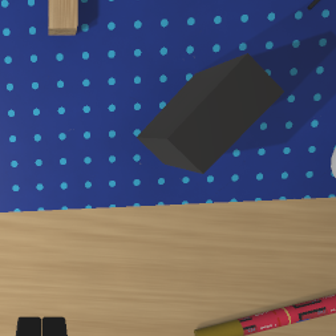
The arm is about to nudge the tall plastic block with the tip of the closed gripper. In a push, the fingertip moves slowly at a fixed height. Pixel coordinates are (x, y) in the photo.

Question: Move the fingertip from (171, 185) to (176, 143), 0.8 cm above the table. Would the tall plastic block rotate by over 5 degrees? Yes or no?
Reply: Yes
